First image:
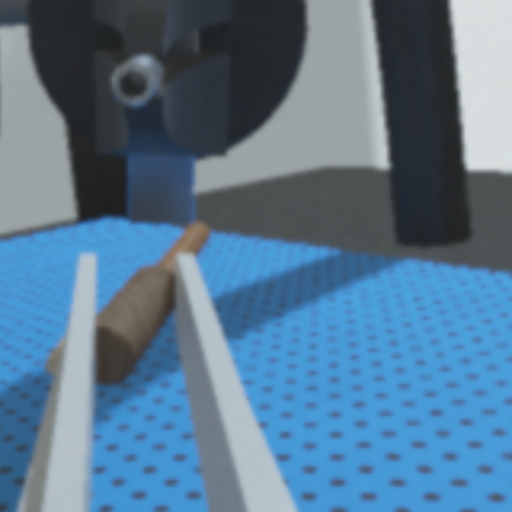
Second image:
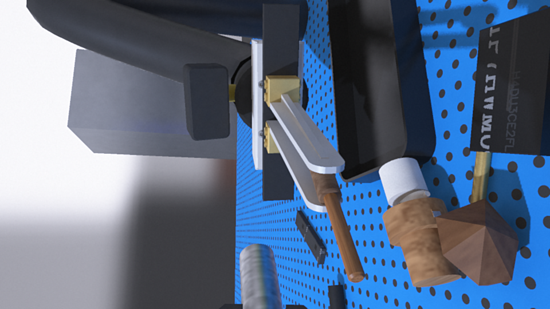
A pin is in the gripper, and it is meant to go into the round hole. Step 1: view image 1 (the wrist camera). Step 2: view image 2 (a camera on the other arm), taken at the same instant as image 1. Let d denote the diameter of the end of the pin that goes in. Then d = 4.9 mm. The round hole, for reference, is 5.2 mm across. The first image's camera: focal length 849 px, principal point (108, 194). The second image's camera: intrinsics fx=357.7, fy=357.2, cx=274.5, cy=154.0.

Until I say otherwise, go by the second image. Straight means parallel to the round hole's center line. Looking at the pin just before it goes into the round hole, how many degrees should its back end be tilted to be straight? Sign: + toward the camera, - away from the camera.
-9.8°
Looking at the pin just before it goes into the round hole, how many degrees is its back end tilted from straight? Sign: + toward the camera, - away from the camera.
+9.8°
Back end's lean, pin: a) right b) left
a
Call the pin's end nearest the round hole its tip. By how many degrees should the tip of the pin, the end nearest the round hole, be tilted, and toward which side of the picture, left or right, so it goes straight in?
2.8° to the right
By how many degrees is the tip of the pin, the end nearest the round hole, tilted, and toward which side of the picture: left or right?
2.8° to the left
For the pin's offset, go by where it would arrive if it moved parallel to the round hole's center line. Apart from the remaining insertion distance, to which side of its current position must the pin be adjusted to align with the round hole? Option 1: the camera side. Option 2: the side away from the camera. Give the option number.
1
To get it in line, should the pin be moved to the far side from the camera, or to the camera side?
To the camera side, 20.2 mm.
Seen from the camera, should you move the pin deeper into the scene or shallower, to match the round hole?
Shallower
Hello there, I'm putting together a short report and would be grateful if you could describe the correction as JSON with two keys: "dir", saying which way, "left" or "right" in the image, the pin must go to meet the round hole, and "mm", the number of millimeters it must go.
{"dir": "left", "mm": 23.4}
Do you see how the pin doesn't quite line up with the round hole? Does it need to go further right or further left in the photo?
It needs to go further left.
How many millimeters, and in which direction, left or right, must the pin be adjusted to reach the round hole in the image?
23.4 mm, left
